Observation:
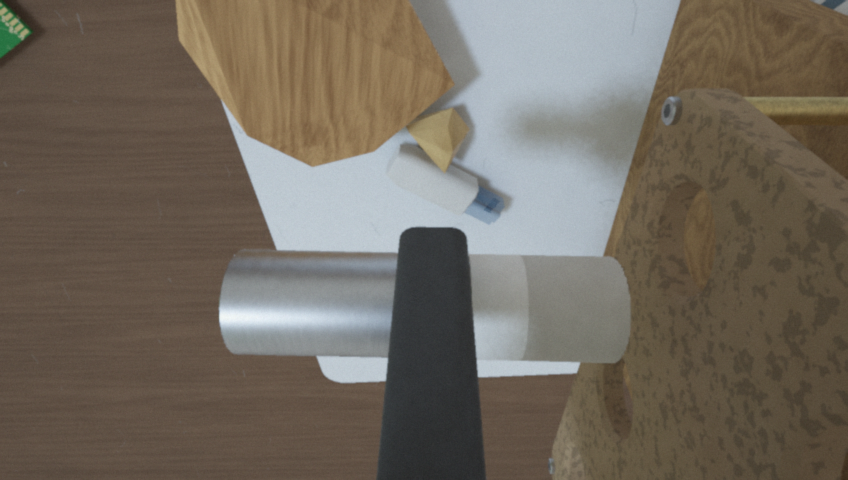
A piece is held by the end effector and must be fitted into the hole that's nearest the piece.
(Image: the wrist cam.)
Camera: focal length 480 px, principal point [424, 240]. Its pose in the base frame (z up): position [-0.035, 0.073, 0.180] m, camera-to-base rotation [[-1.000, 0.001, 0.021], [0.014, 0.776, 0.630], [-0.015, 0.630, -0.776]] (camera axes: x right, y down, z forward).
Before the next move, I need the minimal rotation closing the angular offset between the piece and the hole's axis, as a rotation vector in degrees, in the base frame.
[0, -1, 1]
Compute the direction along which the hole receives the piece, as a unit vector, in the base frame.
[-1.00, 0.01, 0.00]
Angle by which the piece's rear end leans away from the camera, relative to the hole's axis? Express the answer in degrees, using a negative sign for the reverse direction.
0
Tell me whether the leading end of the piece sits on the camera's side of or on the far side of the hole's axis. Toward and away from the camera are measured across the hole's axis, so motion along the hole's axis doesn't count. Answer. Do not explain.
camera's side
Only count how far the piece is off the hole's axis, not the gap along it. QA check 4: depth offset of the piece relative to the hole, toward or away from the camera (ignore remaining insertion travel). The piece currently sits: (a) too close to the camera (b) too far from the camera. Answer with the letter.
a
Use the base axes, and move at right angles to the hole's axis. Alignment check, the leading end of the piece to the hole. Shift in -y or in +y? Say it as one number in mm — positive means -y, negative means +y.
7.1
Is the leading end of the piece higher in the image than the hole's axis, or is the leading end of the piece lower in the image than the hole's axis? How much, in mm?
12.5 mm lower
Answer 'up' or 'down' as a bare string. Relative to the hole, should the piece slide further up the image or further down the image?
up
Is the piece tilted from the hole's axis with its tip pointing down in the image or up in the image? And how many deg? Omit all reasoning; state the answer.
1 degree down
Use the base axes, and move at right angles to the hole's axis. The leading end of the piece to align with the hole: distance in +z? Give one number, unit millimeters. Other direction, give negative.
-10.7
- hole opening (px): [677, 239]
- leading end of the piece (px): [611, 309]
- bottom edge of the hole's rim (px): [678, 297]
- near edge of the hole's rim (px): [710, 234]
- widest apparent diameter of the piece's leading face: 106 px
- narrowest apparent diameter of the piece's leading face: 39 px
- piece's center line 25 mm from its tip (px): [467, 305]
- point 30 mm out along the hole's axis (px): [511, 238]
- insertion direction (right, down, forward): [1.00, 0.01, -0.02]
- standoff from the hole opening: 13.3 mm
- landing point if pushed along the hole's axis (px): [688, 309]
